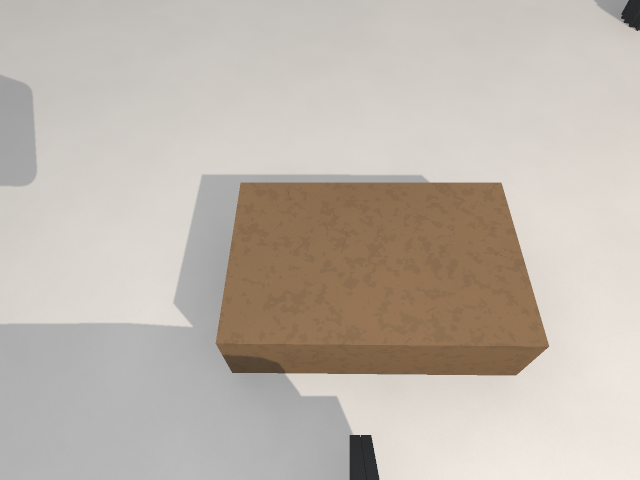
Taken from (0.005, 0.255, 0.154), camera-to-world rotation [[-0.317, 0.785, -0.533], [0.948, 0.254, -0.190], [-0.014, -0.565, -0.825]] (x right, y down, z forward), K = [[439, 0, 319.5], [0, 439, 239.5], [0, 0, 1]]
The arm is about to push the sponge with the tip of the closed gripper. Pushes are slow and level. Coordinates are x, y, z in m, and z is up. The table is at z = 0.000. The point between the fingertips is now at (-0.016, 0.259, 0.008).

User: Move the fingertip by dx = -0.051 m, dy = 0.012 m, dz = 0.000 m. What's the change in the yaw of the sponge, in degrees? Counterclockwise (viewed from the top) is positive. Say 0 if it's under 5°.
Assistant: 20

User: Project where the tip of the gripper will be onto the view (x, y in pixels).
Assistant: (430, 326)

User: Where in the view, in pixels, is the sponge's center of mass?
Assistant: (371, 274)
